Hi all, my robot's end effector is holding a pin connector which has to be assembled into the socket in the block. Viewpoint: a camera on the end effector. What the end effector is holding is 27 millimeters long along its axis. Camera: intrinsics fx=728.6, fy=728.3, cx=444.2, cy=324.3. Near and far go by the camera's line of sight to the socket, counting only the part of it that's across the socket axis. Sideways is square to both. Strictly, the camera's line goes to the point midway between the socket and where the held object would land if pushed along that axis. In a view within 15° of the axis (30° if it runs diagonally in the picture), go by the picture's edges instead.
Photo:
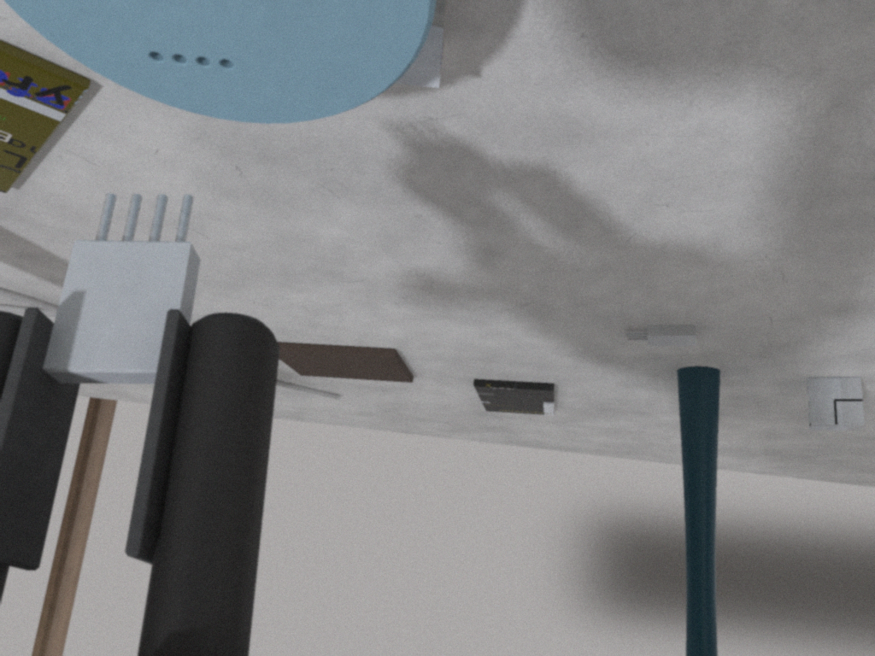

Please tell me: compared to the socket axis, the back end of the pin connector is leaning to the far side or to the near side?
near side
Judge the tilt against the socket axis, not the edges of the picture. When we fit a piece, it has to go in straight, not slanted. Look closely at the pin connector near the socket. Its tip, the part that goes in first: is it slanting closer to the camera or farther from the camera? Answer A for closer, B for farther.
B
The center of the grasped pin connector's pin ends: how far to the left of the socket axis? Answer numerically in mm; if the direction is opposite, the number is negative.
0.5
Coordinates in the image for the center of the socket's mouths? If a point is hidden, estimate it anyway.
(191,61)
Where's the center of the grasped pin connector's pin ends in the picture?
(149,196)
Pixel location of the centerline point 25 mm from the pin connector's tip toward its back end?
(115,365)
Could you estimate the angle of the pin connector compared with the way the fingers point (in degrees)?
0°
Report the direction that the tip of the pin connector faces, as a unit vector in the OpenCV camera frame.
[0.00, -0.91, 0.42]
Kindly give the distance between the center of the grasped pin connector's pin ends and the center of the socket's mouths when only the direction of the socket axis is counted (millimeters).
23.8 mm
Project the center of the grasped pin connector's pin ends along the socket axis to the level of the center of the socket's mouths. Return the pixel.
(187,62)
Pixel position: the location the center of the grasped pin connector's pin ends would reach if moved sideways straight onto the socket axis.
(154,195)
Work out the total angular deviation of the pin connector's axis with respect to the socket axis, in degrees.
5°
